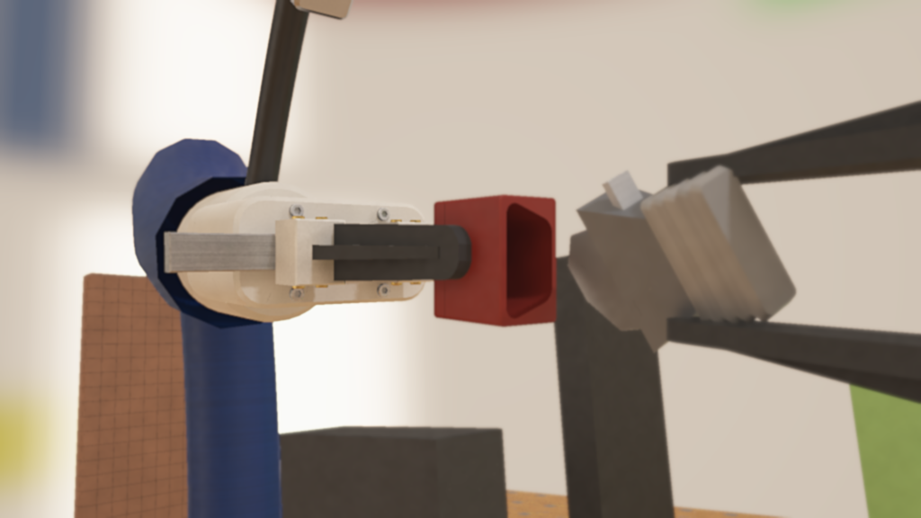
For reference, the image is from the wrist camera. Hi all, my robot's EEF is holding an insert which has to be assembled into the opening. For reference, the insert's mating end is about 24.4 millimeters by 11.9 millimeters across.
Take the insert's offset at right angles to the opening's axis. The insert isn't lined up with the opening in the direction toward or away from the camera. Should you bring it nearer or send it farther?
Nearer

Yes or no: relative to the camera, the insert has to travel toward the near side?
Yes

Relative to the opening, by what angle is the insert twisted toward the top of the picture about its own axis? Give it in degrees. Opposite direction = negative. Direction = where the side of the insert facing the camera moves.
-27

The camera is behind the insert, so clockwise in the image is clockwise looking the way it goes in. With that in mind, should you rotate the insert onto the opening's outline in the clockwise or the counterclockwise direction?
Rotate it in the clockwise direction.

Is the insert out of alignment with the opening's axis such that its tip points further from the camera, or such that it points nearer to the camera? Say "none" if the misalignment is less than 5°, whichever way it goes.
further

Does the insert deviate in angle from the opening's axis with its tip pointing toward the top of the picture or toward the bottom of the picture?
down

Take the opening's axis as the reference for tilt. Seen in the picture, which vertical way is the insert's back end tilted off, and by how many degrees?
Up, 8°

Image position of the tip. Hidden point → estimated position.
(585, 278)

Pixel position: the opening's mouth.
(529, 260)

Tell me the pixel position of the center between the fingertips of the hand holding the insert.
(674, 252)

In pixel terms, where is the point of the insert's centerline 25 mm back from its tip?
(647, 264)

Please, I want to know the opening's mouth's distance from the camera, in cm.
16.2 cm

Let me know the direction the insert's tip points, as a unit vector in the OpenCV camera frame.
[-0.35, 0.14, 0.92]

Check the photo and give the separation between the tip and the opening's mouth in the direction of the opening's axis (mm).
7.2

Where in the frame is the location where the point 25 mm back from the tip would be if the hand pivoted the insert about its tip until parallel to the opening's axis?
(673, 282)
